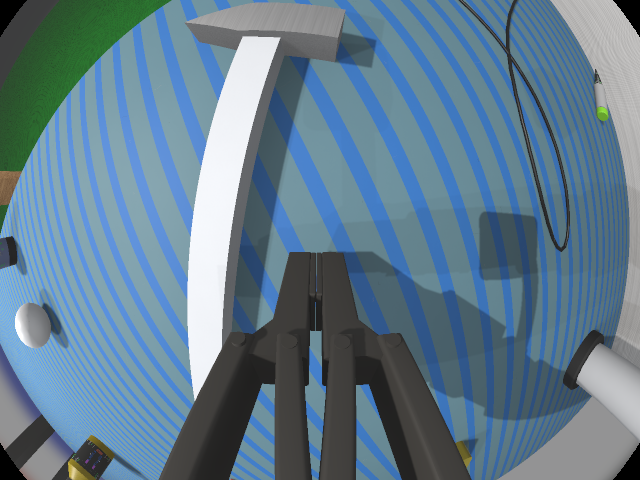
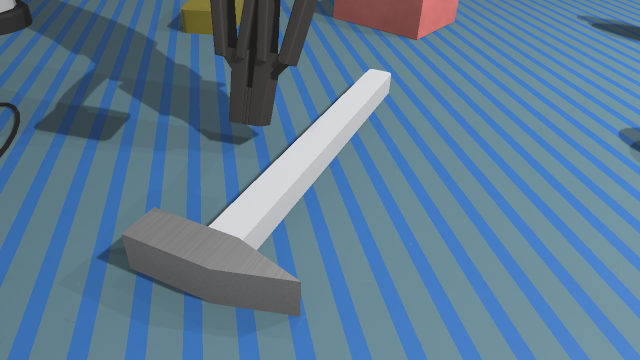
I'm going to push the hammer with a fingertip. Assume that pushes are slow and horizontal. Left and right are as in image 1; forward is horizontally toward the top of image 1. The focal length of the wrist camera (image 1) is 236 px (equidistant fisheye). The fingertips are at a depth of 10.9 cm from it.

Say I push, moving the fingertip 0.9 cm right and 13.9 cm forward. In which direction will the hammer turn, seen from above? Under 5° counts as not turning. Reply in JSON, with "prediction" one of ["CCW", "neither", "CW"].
{"prediction": "CCW"}

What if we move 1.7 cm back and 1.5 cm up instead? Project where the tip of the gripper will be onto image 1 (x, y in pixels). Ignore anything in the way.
(316, 318)

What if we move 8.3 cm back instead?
(317, 398)

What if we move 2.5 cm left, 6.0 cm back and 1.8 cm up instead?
(268, 393)

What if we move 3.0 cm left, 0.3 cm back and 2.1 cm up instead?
(241, 293)
